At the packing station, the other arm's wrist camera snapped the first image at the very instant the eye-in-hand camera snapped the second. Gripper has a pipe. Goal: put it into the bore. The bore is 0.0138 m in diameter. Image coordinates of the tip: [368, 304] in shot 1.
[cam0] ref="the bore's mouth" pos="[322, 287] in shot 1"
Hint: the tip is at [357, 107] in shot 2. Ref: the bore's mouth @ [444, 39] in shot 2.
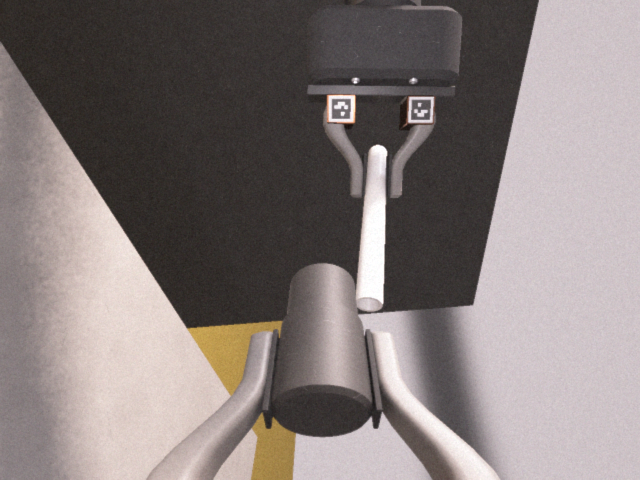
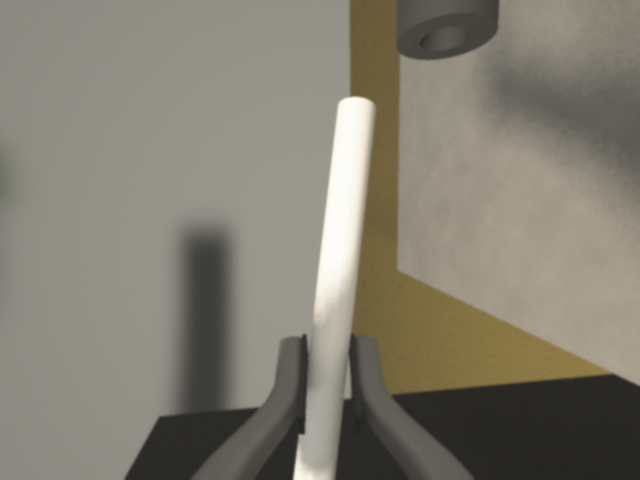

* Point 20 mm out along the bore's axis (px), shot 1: [322, 257]
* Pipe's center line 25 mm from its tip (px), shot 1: [371, 264]
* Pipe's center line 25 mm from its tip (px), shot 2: [349, 174]
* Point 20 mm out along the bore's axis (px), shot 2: [442, 112]
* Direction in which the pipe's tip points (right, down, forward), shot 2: [0.12, -0.99, 0.07]
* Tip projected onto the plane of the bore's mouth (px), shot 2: [356, 73]
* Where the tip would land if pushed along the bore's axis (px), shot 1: [371, 323]

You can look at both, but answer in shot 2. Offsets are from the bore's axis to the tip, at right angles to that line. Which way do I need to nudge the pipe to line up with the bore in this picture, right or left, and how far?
Right, 27.3 mm

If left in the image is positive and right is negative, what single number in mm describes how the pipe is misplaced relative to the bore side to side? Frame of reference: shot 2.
+27.3 mm

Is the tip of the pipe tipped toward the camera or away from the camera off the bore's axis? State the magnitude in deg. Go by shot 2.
Away, 13 degrees

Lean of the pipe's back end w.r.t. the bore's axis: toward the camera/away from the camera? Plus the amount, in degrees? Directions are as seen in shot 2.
Toward, 13 degrees

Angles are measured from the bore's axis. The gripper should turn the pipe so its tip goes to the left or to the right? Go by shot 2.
So the tip goes to the left.

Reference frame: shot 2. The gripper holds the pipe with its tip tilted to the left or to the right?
The tip is tilted to the right.

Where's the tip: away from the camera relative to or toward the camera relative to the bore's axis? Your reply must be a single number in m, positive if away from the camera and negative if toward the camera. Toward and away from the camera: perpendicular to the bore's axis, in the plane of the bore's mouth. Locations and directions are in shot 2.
0.0174
